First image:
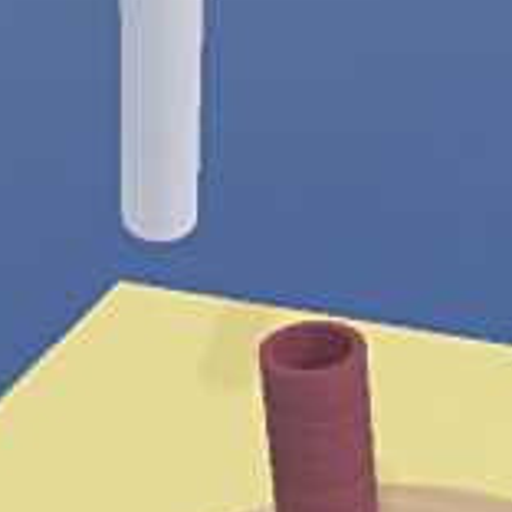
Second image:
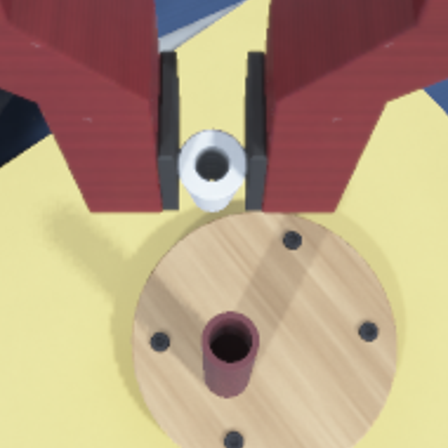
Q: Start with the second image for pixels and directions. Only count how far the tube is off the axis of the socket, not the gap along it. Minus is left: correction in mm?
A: 3.9 mm
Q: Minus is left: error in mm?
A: -3.9 mm
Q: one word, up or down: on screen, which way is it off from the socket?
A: up
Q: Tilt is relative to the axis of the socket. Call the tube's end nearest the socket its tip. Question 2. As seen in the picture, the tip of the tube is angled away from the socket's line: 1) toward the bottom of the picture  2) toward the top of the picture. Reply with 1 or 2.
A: 2
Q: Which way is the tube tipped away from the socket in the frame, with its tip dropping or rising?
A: rising
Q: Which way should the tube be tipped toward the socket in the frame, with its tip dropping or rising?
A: dropping
